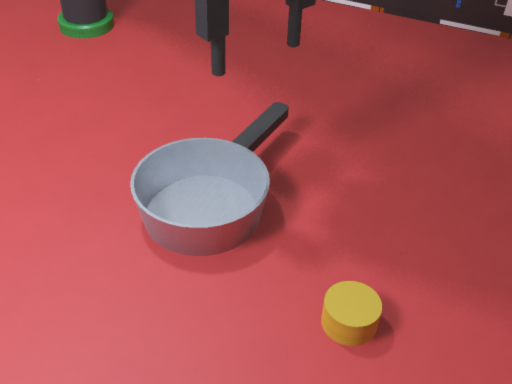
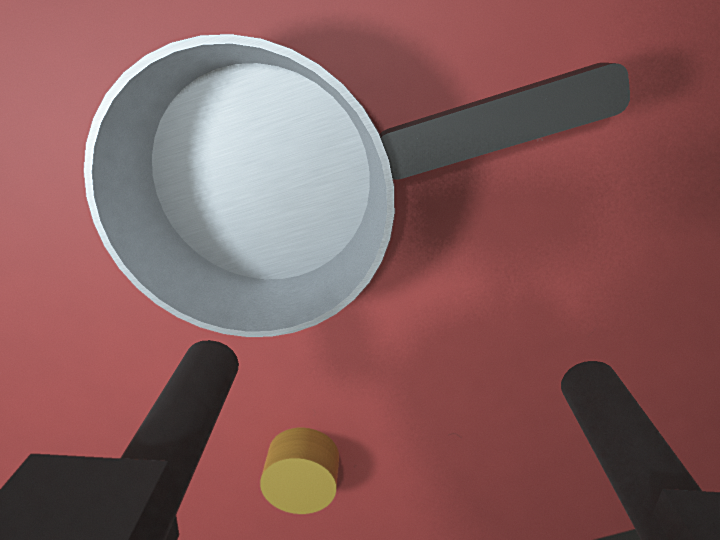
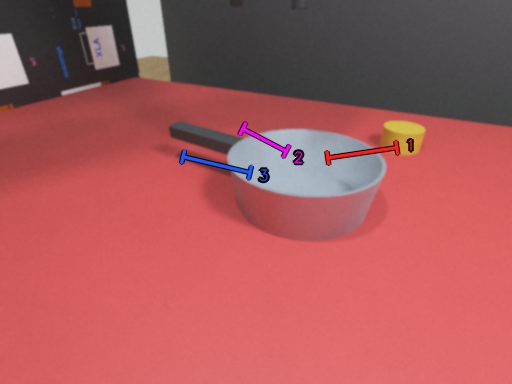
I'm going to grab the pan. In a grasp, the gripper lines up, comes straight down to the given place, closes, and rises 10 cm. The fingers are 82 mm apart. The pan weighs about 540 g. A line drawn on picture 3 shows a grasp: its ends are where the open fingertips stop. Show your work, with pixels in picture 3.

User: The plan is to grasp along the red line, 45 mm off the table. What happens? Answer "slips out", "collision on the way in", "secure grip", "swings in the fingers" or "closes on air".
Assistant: Open fingertips: (327, 157) and (396, 147)
Way in: clear.
The fingers overlap it by 6 mm from their tips.
Width at the pads: 4 mm
Once gripped, the pads press on it about 5° from head-on.
Weight: about 540 g
Center of mass: (295, 183), 76 mm horizontally from the middle of where it's gripped
That's more twist than the pads can resist.
Answer: swings in the fingers
